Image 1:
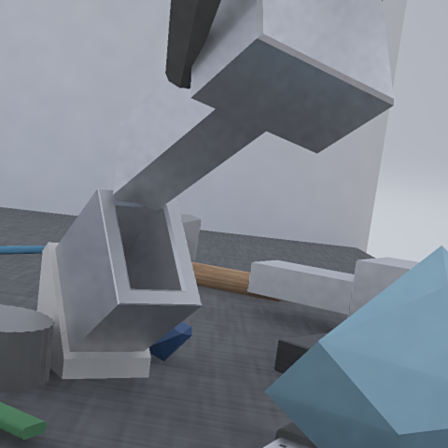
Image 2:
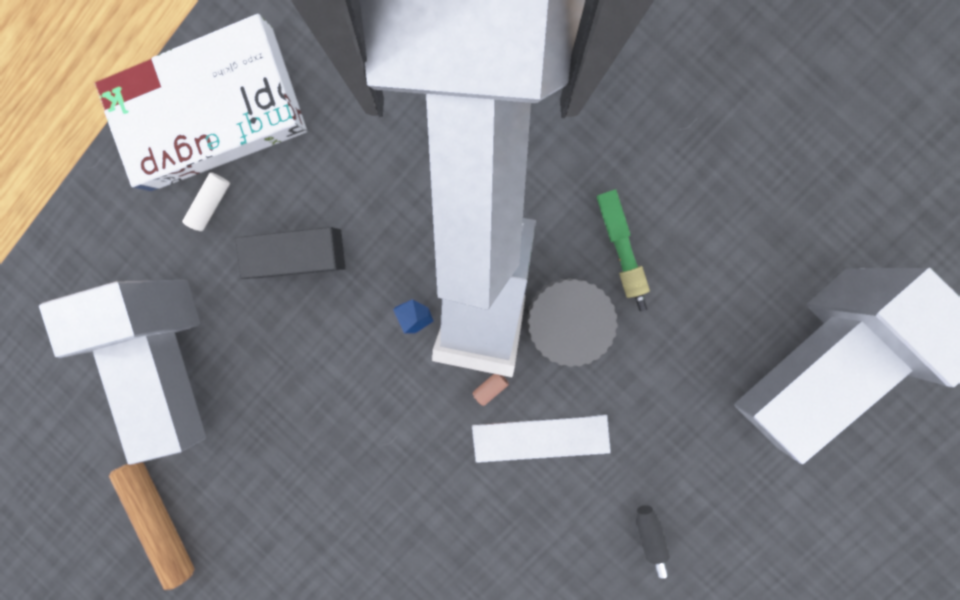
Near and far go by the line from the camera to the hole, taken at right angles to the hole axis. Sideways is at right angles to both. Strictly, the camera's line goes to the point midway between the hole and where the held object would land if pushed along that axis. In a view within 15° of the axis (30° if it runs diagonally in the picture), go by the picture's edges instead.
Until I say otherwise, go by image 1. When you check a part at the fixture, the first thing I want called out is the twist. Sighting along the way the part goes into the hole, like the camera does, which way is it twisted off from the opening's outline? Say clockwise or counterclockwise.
clockwise
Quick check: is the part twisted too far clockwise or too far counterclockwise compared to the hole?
clockwise
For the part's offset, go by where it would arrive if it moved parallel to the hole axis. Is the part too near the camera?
No
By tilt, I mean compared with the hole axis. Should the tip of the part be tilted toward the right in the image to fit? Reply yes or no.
yes
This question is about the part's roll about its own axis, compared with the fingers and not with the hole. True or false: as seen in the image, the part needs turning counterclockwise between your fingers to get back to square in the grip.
True
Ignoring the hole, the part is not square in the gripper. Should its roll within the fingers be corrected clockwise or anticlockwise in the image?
Anticlockwise
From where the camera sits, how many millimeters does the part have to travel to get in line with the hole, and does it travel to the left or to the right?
21 mm, to the right
